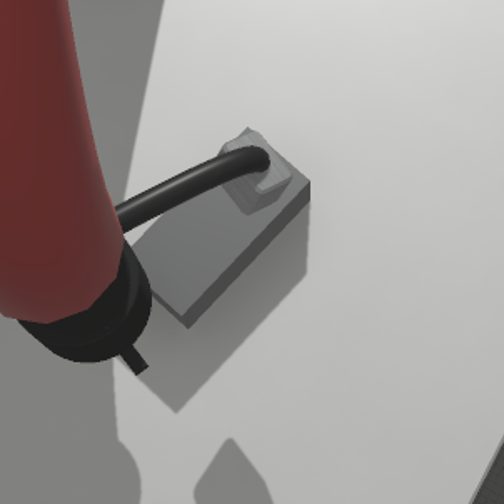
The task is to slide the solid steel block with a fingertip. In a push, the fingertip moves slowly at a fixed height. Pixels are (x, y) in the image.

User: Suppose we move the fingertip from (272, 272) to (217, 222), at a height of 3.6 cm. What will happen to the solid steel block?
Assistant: It slides along with almost no turn.
